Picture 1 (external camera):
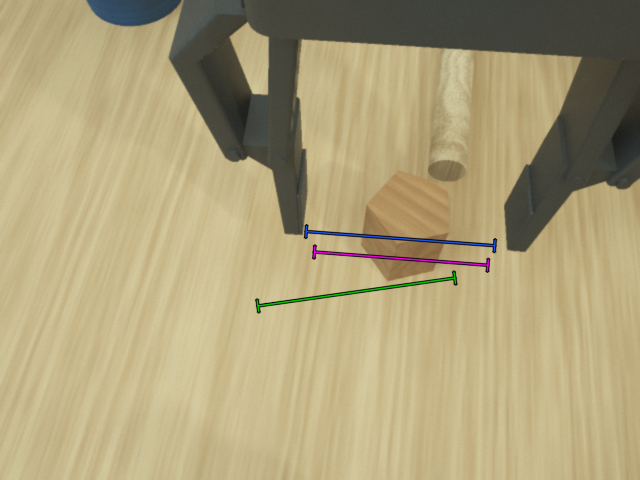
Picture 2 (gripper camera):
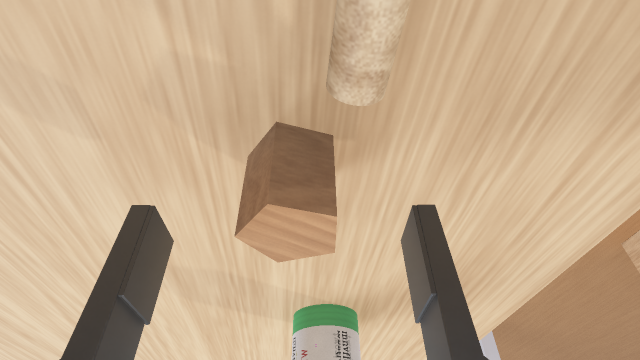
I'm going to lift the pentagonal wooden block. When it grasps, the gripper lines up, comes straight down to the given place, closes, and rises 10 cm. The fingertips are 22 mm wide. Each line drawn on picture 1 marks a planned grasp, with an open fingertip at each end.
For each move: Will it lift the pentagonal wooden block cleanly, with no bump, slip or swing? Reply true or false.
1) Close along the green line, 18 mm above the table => false
